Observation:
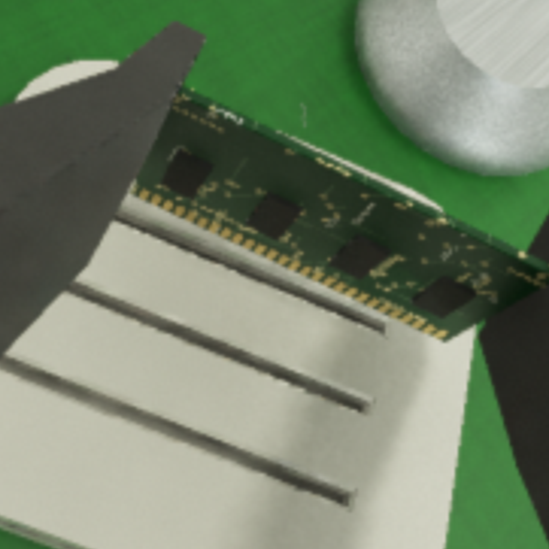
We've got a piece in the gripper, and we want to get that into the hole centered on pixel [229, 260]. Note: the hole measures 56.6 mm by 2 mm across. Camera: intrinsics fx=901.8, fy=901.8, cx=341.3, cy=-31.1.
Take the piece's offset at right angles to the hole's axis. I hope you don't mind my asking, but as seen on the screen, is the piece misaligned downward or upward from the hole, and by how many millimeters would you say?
Downward, 0.9 mm

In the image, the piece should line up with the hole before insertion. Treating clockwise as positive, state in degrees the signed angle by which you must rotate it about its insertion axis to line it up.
-2°

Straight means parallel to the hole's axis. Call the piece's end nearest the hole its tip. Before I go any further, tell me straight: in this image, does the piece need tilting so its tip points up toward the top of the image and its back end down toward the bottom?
No

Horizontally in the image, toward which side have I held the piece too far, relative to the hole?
The right.

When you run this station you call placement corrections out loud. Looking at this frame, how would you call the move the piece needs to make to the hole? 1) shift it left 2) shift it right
1

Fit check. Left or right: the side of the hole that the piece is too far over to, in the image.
Right
